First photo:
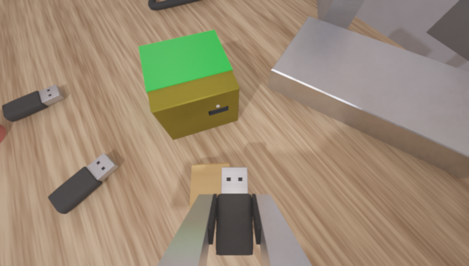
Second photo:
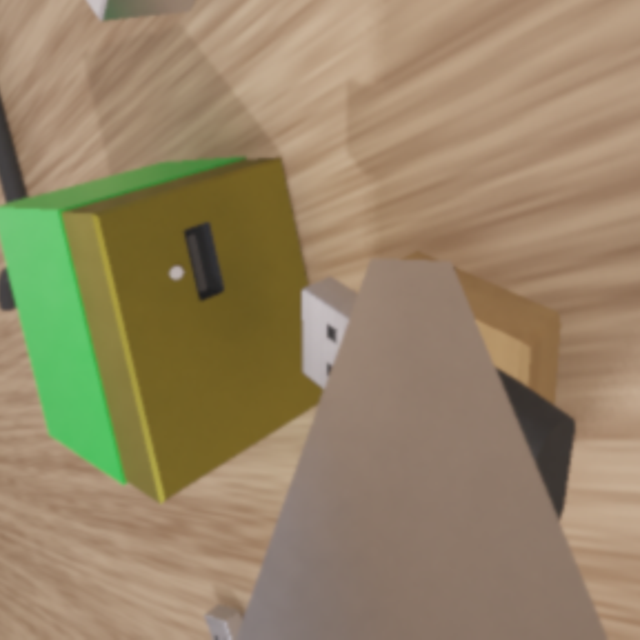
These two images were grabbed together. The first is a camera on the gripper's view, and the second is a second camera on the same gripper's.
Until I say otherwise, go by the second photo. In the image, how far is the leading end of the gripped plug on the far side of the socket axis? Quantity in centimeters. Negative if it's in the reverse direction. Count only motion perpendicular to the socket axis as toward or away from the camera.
-0.44
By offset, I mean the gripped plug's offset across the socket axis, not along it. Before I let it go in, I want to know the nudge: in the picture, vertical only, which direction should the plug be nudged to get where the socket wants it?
Up
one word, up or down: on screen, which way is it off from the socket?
down
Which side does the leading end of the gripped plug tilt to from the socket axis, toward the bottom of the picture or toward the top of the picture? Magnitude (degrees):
up, 17 deg
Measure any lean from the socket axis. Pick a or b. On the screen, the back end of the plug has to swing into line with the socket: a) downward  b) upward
b
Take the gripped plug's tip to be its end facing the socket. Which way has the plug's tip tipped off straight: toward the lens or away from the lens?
Toward the lens, by 8°.
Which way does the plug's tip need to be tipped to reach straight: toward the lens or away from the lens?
Away from the lens, by 8°.
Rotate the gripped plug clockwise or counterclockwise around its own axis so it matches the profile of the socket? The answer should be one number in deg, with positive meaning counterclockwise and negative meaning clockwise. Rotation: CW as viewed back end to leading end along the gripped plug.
0
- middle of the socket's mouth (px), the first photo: [218, 110]
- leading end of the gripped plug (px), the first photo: [234, 168]
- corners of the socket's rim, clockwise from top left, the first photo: [208, 111], [228, 105], [228, 110], [209, 115]
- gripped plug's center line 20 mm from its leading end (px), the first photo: [234, 214]
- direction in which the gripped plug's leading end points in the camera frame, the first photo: [0.00, -0.89, 0.45]
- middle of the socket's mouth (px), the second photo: [204, 261]
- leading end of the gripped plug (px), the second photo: [316, 323]
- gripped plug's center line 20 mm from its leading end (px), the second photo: [435, 407]
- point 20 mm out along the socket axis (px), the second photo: [273, 270]
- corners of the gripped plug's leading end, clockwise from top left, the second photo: [301, 287], [330, 274], [329, 356], [301, 372]
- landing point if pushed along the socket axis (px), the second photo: [172, 293]
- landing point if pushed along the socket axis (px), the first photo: [212, 105]
